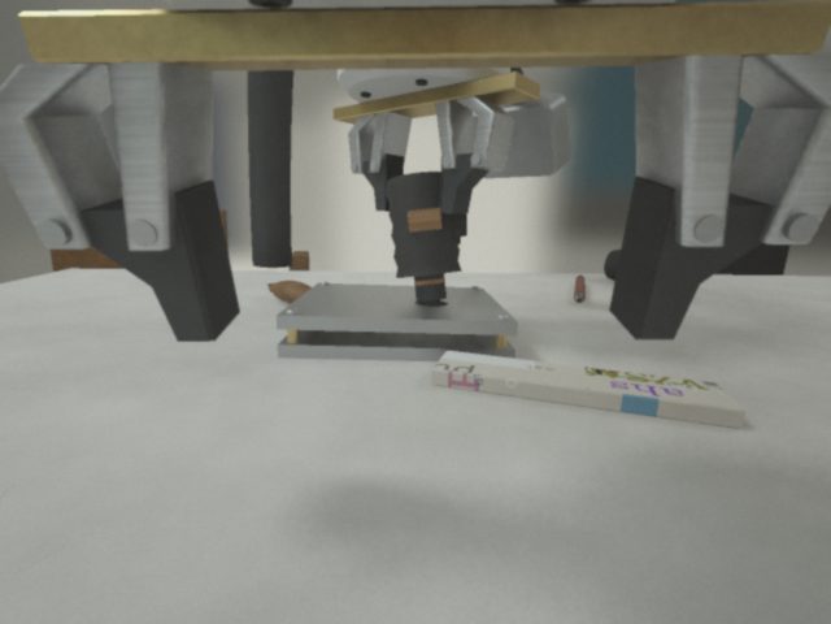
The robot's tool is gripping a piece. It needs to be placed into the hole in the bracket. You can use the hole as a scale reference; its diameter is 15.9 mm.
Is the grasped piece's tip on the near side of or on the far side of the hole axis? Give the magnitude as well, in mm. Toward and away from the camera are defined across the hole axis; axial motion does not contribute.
Unclear from this view: probably between 9.0 mm to the near side and 5.0 mm to the far side. A closer look or another angle would help.
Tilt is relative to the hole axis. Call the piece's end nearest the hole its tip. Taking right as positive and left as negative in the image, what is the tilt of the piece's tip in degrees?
8°
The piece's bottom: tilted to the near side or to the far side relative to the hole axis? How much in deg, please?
7° to the near side
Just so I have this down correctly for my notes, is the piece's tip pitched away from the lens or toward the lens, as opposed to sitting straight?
Toward
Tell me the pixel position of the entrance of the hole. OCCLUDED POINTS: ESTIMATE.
(431, 303)
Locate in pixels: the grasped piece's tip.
(431, 300)
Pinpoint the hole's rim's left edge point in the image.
(415, 302)
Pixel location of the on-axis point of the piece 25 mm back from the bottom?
(426, 250)
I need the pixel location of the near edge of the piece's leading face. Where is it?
(431, 301)
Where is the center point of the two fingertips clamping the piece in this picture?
(419, 212)
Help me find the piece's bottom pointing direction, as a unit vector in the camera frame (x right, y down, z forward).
[0.11, 0.99, 0.10]
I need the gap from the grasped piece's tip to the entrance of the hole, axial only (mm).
1.5
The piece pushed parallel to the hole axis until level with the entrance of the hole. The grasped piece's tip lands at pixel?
(431, 303)
